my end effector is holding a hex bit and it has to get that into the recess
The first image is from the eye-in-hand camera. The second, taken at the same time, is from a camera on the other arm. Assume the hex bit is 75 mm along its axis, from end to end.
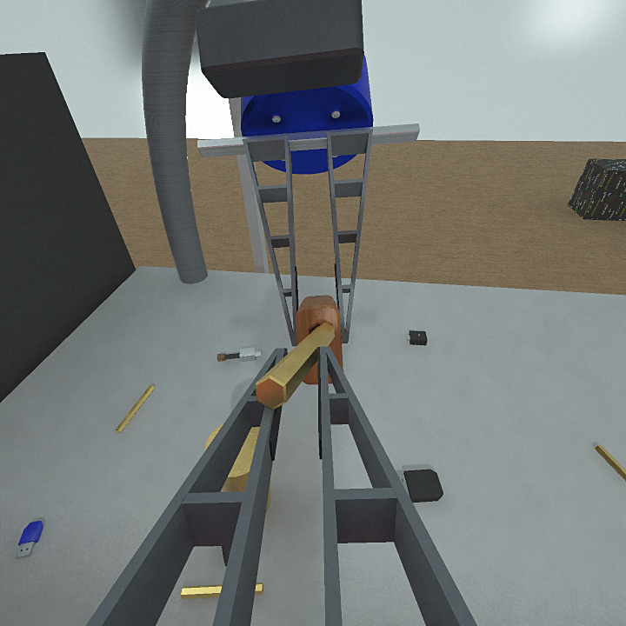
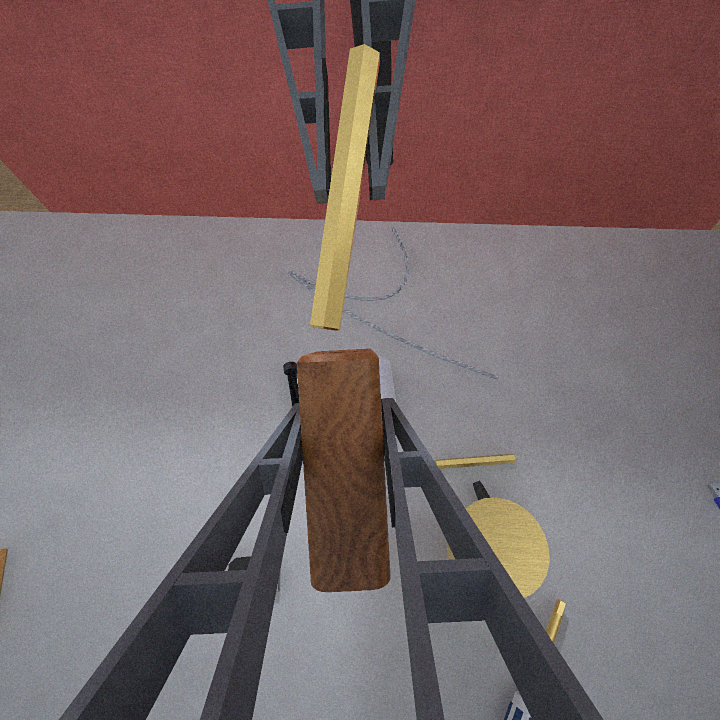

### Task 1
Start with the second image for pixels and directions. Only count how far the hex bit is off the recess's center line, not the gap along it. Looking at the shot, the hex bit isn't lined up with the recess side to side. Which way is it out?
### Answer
Left

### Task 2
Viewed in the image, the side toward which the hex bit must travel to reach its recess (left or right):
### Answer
Right

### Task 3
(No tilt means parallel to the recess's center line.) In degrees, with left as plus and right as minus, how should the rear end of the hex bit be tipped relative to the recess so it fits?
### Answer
+12°

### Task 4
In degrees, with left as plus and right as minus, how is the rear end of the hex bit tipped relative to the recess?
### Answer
-12°

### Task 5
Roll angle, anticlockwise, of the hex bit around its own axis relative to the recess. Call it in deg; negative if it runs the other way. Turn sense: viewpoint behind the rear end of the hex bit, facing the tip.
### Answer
-1

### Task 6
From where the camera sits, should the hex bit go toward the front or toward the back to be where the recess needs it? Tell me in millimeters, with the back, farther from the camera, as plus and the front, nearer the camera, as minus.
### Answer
+1.9 mm

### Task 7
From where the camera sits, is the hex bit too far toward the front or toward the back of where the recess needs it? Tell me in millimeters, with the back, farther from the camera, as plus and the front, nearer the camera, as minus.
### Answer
-1.9 mm

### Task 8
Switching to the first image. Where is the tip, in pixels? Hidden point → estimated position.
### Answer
[326, 332]

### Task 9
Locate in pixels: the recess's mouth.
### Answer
[318, 334]

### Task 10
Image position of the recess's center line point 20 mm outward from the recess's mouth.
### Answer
[318, 343]

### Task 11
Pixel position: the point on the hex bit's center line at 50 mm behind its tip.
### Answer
[296, 364]

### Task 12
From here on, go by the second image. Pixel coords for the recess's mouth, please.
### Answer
[340, 352]

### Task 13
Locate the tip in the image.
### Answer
[325, 329]

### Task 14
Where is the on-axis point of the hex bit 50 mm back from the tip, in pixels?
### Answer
[351, 146]

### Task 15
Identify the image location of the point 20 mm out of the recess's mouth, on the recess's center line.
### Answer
[336, 281]

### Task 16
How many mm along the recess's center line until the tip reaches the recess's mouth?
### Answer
6.7 mm

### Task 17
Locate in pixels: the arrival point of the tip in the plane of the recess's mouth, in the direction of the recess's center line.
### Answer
[326, 353]

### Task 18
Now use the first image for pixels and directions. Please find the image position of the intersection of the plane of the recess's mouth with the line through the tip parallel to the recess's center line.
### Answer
[325, 329]
